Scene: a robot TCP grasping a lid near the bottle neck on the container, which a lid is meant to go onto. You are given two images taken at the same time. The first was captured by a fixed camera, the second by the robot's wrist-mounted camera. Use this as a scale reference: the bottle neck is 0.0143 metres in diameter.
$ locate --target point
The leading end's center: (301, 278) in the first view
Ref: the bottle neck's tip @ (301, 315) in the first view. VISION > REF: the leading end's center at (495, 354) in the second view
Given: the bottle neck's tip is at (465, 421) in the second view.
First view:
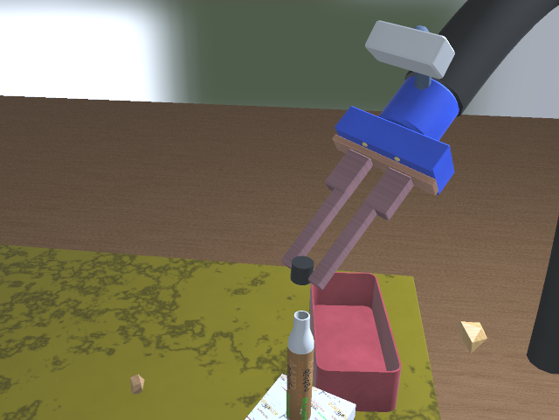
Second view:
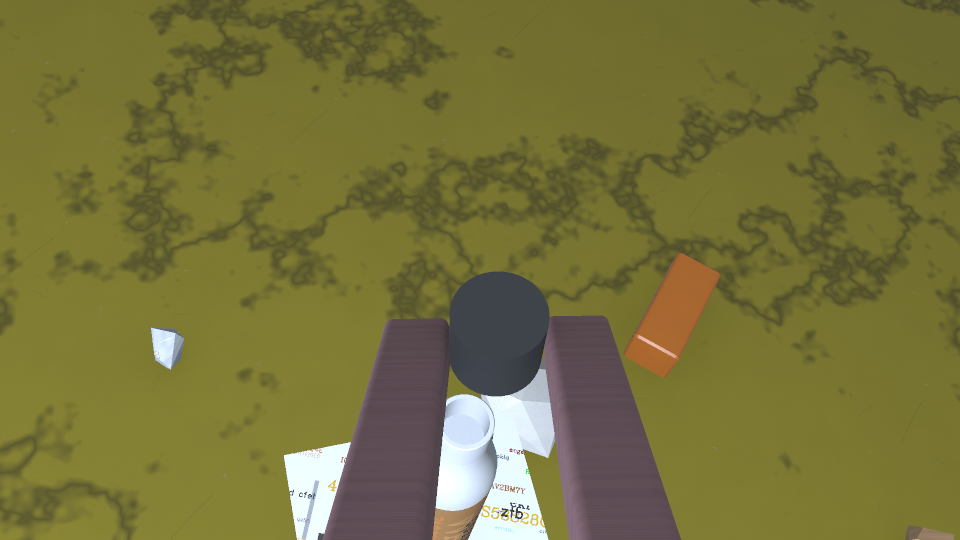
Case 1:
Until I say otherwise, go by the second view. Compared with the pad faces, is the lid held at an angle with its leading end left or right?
Left
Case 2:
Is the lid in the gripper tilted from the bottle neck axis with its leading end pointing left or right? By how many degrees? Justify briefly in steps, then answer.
Leading end at (495, 354)
10 mm back along its center line: (497, 331)
If it were straight, that would be at (502, 332)
The difference has a component of 4.6 px left
At about 5.13 px/mm, that's 4.6 / 5.13 = 0.9 mm
Its rear end leans asin(0.9 / 10) = 5° that way, so its leading end points right
=> Right, 5°
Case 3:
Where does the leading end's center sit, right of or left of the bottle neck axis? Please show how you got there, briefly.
Leading end at (495, 354), bottle neck at (465, 421)
Gap along the axis ≈ 37.0 mm
Pushed straight on, it lands at (473, 420)
Its miss has a component of 7.3 px right
Scale that way ≈ 4.21 px/mm
Offset = 7.3 / 4.21 = 1.7 mm
=> Right
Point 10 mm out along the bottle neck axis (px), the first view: (302, 305)
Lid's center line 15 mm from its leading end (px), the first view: (302, 264)
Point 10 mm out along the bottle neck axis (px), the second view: (470, 405)
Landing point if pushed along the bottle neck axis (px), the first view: (300, 314)
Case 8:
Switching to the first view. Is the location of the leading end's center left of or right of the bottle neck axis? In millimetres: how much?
Left, 1.6 mm
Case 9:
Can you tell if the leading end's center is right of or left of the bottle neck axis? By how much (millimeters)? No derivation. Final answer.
Left, 1.6 mm
